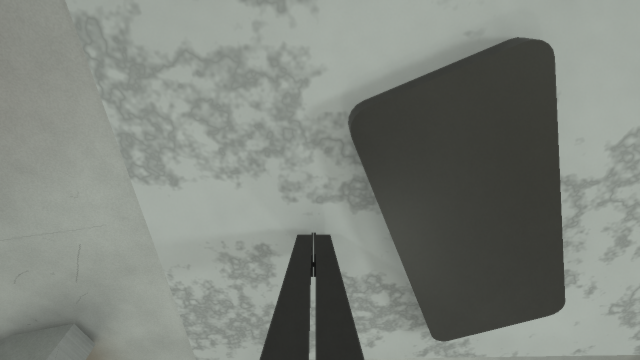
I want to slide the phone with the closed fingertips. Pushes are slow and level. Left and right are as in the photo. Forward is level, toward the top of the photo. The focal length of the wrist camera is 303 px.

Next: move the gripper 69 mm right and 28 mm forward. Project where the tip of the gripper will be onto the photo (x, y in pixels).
(474, 193)

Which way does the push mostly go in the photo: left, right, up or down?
right

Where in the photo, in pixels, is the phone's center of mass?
(472, 227)

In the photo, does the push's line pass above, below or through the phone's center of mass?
Above it

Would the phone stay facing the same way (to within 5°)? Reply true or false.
false

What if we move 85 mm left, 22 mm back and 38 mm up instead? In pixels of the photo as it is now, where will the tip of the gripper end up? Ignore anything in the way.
(98, 352)
